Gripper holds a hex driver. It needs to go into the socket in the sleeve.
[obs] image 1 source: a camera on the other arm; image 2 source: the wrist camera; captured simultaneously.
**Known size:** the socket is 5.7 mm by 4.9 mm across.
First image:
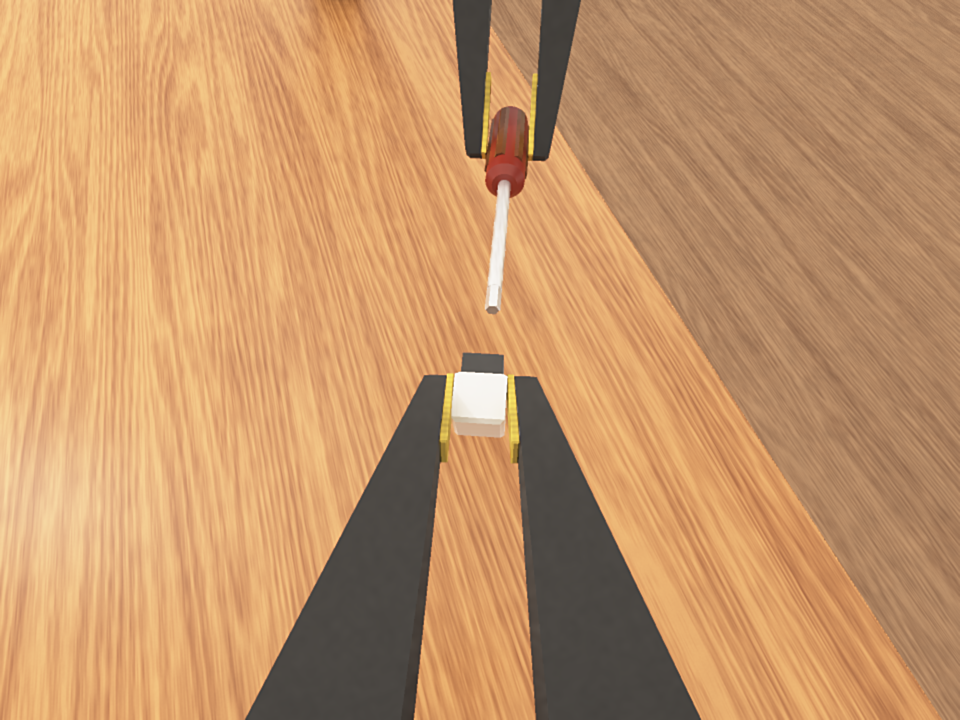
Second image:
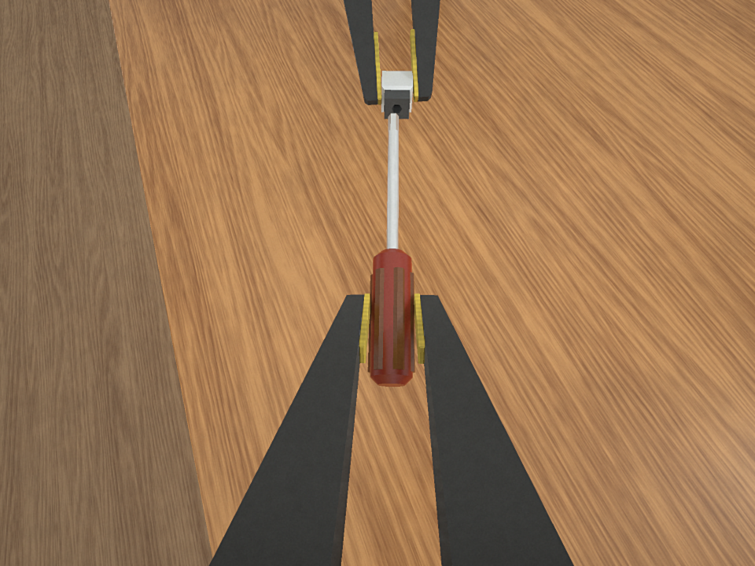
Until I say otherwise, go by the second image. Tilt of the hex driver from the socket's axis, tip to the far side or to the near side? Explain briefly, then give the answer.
Tip at (393, 116)
50 mm back along its center line: (392, 205)
If it were straight, that would be at (392, 186)
The difference has a component of 20.6 px to the far side
At about 1.66 px/mm, that's 20.6 / 1.66 = 12.4 mm
Its rear end leans asin(12.4 / 50) = 14° that way, so its tip points to the near side
Final answer: near side

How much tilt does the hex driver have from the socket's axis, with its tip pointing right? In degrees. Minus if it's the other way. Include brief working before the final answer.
Tip at (393, 116)
50 mm back along its center line: (392, 205)
If it were straight, that would be at (392, 186)
The difference has a component of 0.1 px left
At about 2.27 px/mm, that's 0.1 / 2.27 = 0.0 mm
Its rear end leans asin(0.0 / 50) = 0° that way
Final answer: 0

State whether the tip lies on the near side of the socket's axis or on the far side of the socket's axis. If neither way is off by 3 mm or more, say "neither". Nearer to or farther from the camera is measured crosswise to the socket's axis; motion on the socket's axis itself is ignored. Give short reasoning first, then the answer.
The second image: tip at (393, 116), socket at (396, 108)
The first image: tip at (492, 310), socket at (484, 361)
Let g be the gap along the axis, d the offset away from the second image's camera, and s the offset to the right in the second image
s ≈ -1.6 mm
In the second image it looks 3.3 mm out along the axis: 0.55 g + 0.83 d + 0.01 s = 3.3
In the first image it looks 17.3 mm out along the axis: 0.91 g - 0.42 d - 0.02 s = 17.3
Solving: g = 15.9 mm, d = -6.6 mm
Final answer: near side

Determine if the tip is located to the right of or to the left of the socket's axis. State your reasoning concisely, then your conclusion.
Tip at (393, 116), socket at (396, 108)
Gap along the axis ≈ 15.9 mm
Pushed straight in, it lands at (393, 97)
Its miss has a component of 3.2 px left
Scale that way ≈ 1.92 px/mm
Offset = 3.2 / 1.92 = 1.7 mm
Final answer: left
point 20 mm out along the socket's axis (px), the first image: (488, 309)
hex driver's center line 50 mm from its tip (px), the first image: (501, 219)
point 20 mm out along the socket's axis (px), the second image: (396, 132)
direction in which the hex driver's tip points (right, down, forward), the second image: [0.02, -0.94, 0.34]
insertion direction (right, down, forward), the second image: [0.03, -0.82, 0.56]
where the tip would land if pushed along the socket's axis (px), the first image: (488, 352)

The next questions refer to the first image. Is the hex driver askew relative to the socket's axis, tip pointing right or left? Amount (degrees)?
left, 1 degree

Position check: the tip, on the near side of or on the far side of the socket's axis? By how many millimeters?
near side, 6.6 mm

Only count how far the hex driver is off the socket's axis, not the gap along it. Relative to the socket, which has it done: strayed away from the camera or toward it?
toward
